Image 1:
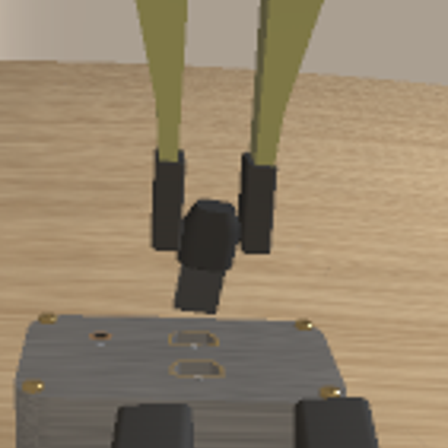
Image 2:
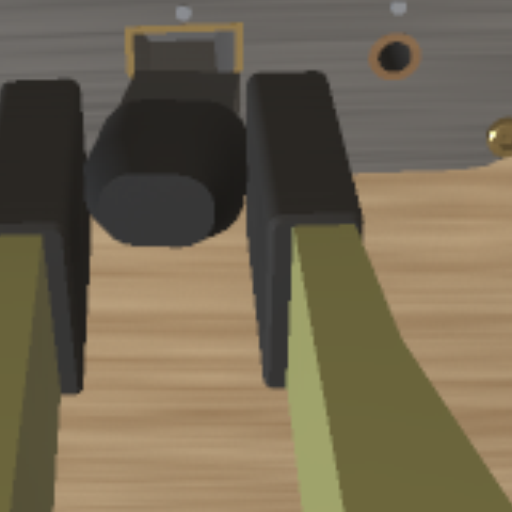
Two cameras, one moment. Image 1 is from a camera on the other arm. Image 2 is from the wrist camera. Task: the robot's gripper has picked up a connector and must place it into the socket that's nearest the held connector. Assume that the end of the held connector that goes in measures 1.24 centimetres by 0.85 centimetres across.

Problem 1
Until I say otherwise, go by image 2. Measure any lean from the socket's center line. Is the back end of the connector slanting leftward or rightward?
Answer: It slants leftward.
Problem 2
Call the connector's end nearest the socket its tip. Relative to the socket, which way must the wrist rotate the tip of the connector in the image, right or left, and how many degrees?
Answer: Left, 6 degrees
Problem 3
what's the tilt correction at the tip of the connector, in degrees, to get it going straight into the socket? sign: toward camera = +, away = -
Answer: +13°
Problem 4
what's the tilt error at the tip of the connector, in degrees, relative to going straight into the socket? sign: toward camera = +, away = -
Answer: -13°
